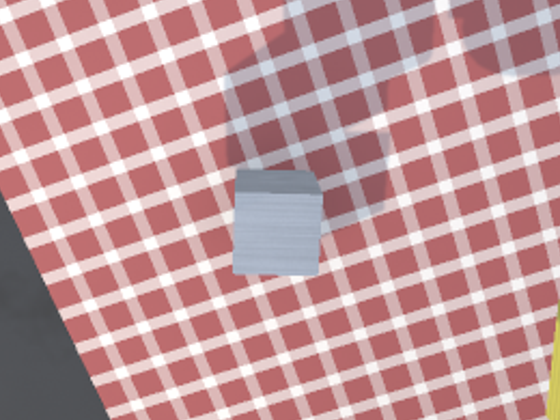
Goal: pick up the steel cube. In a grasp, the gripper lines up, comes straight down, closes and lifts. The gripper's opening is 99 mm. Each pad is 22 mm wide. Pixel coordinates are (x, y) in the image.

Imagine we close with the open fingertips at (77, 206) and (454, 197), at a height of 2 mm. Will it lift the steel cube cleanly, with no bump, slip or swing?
Yes.
